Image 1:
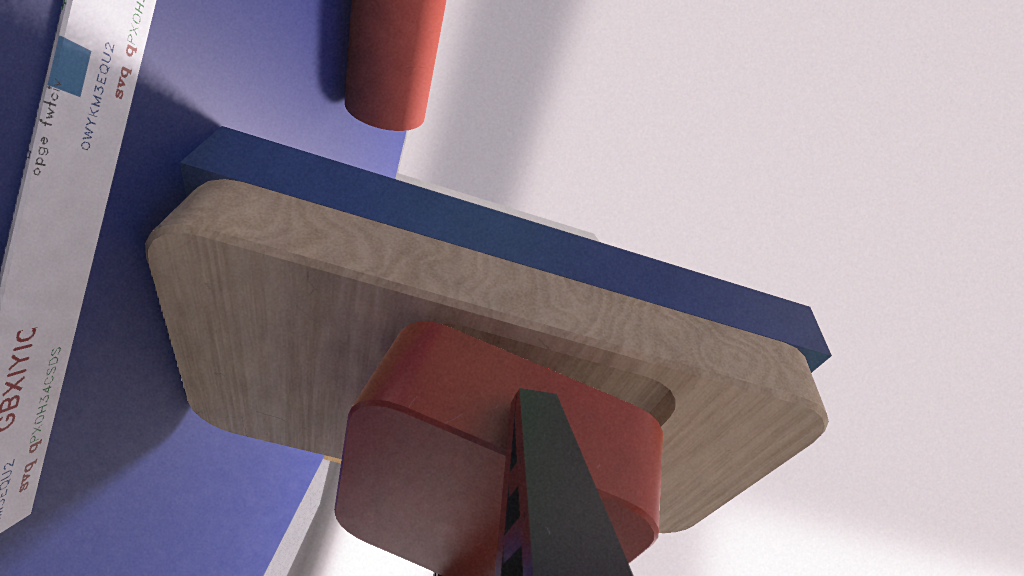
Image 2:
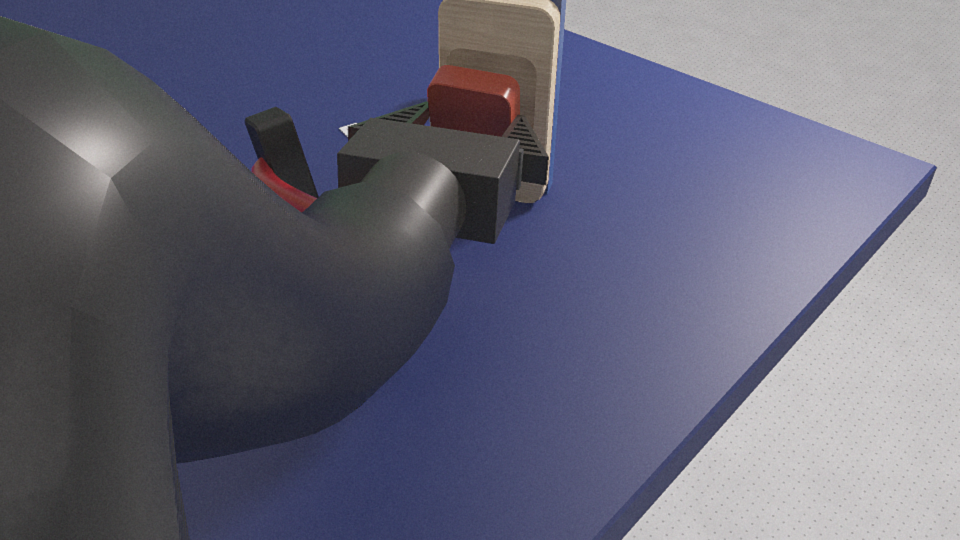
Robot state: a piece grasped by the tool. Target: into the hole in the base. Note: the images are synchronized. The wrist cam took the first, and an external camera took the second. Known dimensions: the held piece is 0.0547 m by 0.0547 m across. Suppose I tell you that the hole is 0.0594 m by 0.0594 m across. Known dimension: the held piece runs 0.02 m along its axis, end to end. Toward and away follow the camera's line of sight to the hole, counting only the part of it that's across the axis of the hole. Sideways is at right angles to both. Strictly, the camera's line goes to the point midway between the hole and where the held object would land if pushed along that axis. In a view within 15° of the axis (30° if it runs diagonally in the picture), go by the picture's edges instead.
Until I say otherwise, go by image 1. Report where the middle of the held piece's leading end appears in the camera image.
(501, 439)
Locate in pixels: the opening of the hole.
(515, 426)
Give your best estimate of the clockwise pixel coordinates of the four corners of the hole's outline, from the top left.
(410, 311), (696, 390), (585, 504), (378, 454)
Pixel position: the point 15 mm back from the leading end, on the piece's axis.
(480, 502)
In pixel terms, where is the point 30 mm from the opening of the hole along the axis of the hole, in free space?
(499, 562)
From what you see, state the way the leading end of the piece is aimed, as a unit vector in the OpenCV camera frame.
[0.26, -0.60, 0.76]
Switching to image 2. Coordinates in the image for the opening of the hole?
(490, 94)
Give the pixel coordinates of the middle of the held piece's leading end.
(479, 104)
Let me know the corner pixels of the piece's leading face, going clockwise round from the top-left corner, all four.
(437, 63), (519, 77), (519, 143), (443, 129)
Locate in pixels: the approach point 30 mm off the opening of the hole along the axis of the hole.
(477, 117)
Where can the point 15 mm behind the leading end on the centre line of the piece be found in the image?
(472, 118)
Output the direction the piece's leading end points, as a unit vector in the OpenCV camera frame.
[0.32, -0.72, 0.62]
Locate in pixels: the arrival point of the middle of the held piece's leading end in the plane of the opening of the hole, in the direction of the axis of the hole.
(482, 99)
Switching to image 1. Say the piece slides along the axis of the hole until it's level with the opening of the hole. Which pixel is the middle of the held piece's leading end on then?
(505, 411)
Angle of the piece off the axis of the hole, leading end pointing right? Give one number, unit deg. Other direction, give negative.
9
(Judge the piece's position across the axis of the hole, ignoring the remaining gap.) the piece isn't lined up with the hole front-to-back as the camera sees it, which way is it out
forward, toward the camera
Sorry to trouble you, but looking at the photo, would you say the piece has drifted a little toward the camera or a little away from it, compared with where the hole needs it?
toward
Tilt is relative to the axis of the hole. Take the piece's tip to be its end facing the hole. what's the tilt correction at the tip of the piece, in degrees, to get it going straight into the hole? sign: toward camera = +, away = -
+4°
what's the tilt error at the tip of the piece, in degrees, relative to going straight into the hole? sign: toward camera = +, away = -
-4°
